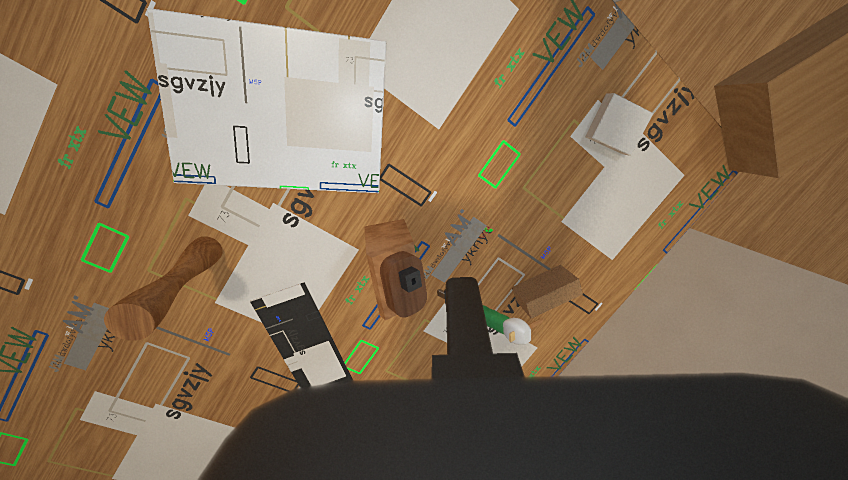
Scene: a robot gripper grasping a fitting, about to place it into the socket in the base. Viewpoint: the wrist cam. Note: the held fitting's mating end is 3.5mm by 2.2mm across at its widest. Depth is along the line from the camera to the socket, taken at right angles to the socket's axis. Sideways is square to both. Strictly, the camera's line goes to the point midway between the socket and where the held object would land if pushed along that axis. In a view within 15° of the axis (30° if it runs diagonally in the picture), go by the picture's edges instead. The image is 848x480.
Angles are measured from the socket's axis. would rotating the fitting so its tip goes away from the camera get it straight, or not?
no

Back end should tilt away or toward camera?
away

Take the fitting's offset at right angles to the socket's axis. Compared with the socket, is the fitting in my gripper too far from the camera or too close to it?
It's too close to the camera.

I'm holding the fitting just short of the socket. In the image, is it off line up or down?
up

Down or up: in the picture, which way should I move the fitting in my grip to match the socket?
down

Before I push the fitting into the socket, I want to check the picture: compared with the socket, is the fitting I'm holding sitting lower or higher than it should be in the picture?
higher

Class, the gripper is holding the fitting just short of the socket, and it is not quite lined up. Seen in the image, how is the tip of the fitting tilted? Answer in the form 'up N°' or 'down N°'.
down 3°
